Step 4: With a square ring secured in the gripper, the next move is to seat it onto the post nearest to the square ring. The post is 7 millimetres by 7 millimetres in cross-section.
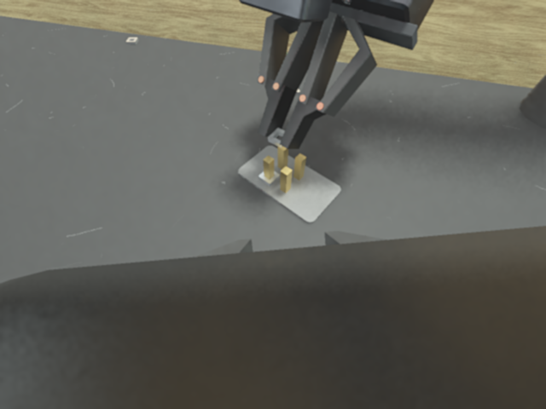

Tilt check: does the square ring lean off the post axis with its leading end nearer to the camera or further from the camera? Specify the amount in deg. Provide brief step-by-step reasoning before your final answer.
Leading end at (279, 139)
10 mm back along its center line: (278, 130)
If it were straight, that would be at (280, 130)
The difference has a component of 0.3 px nearer to the camera
At about 0.81 px/mm, that's 0.3 / 0.81 = 0.4 mm
Its top leans asin(0.4 / 10) = 2° that way, so its leading end points further from the camera
Final answer: Further, 2°
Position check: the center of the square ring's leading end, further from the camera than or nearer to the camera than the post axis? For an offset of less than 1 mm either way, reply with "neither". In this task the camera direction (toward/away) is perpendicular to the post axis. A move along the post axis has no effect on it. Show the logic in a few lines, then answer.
Leading end at (279, 139), post at (283, 147)
Gap along the axis ≈ 12.4 mm
Pushed straight on, it lands at (279, 150)
Its miss has a component of 3.3 px nearer to the camera
Scale that way ≈ 0.79 px/mm
Offset = 3.3 / 0.79 = 4.2 mm
Final answer: Nearer
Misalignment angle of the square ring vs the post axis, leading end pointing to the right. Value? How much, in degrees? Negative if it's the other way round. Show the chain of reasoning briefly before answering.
Leading end at (279, 139)
10 mm back along its center line: (278, 130)
If it were straight, that would be at (280, 130)
The difference has a component of 1.4 px to the left
At about 1.22 px/mm, that's 1.4 / 1.22 = 1.1 mm
Its top leans asin(1.1 / 10) = 6° that way, so its leading end points to the right
Final answer: 6
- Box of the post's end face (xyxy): [277, 143, 288, 151]
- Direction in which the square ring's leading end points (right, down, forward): [0.12, 0.52, 0.85]
